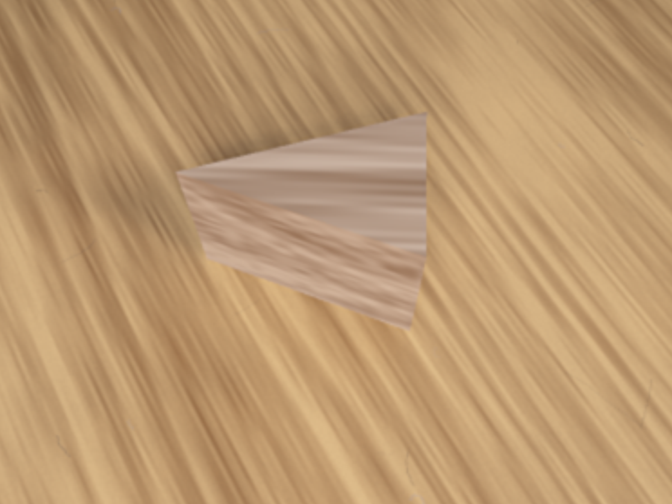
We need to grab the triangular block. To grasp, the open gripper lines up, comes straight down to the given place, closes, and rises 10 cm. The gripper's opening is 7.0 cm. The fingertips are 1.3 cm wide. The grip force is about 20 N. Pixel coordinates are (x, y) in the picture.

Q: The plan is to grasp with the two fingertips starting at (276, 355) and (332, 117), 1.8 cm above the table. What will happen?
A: It's held firmly, and lifts cleanly.
